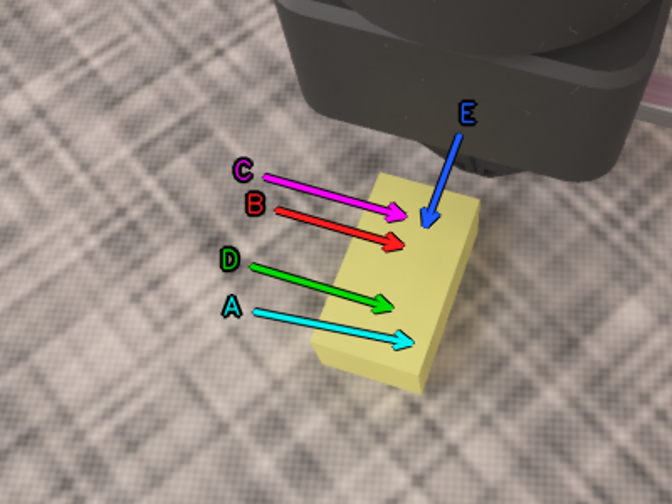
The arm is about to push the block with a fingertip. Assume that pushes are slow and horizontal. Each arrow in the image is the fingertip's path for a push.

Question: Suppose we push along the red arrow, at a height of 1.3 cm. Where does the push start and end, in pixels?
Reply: From [277, 210] to [400, 245]

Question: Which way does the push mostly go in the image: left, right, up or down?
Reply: right

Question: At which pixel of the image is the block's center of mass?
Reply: [400, 282]

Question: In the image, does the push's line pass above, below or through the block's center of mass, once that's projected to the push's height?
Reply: Above it

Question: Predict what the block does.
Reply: It slides, and turns clockwise by about 25° (seen from above).
